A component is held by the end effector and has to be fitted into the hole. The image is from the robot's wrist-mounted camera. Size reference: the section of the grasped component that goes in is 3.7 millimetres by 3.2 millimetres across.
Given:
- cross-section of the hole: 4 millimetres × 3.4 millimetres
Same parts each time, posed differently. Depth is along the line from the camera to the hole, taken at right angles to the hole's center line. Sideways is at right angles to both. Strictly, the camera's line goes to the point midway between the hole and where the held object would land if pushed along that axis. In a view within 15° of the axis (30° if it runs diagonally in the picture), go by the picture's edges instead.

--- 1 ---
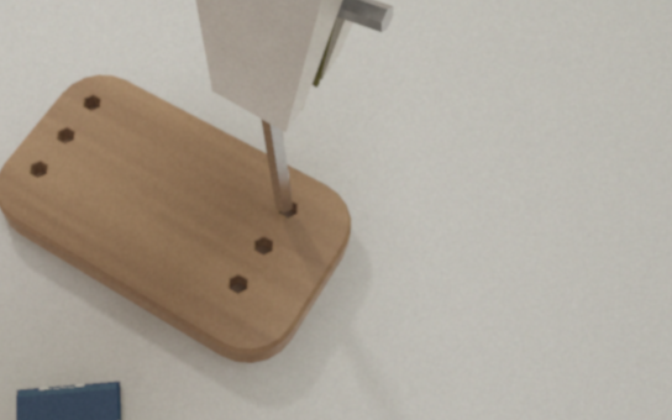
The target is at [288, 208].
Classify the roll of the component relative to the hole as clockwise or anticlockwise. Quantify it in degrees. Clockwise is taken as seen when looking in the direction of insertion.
0°

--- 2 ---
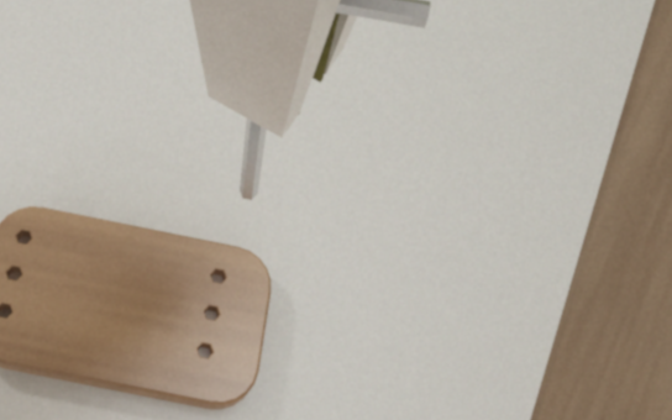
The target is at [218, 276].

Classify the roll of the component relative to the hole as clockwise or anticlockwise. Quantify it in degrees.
3° clockwise

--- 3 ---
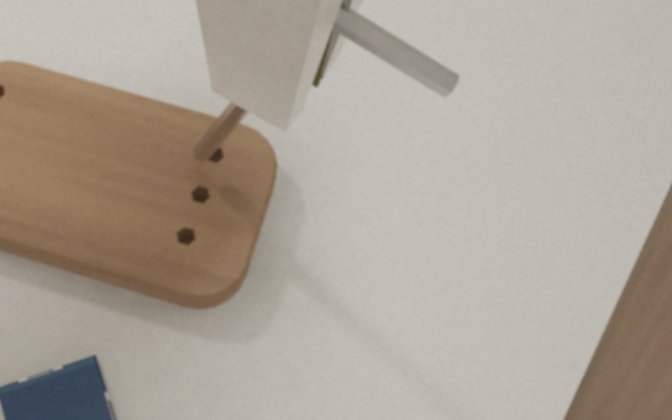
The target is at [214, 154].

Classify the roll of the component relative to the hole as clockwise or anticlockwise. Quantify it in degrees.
8° clockwise

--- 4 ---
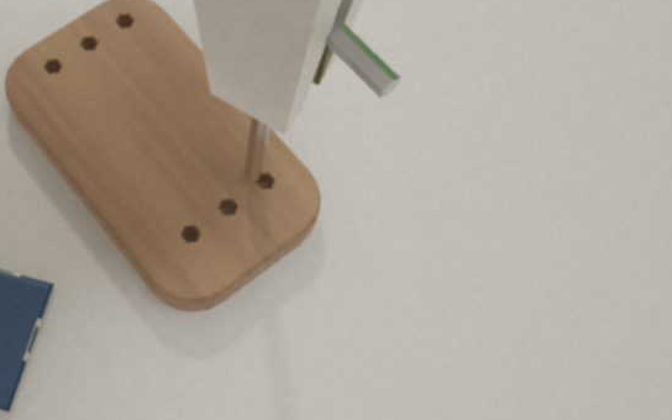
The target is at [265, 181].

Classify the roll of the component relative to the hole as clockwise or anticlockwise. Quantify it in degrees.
2° anticlockwise

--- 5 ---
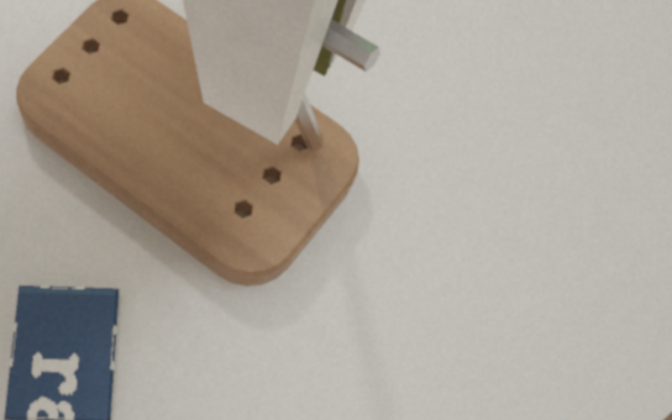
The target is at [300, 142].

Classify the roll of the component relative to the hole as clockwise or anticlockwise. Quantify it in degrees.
2° clockwise

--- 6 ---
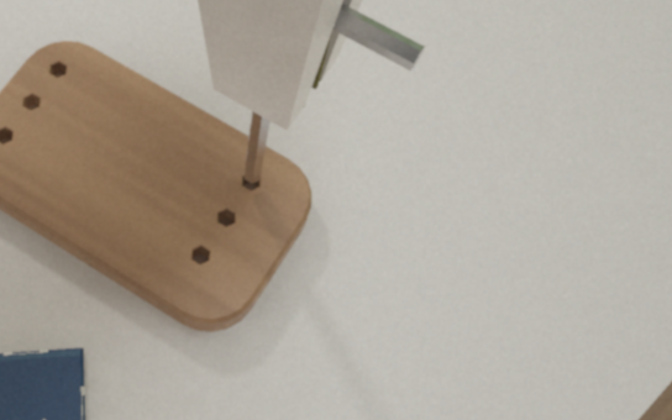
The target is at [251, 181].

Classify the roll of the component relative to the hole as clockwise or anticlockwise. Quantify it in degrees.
0°

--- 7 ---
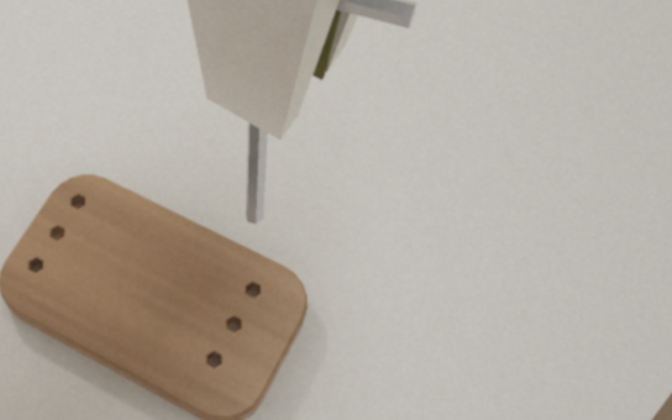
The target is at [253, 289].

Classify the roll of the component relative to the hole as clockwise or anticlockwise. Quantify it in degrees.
7° anticlockwise

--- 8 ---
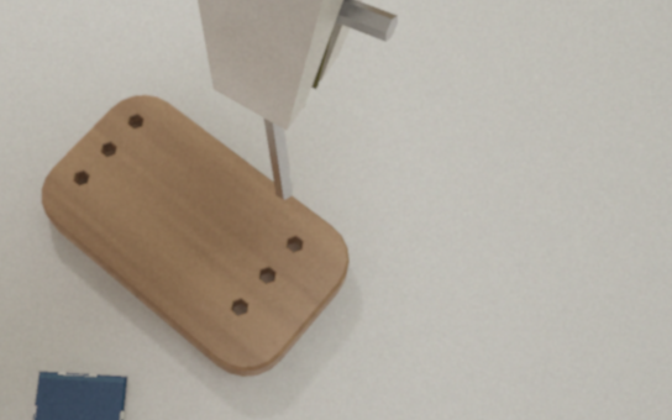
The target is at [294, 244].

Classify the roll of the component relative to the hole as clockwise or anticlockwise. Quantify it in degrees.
9° anticlockwise
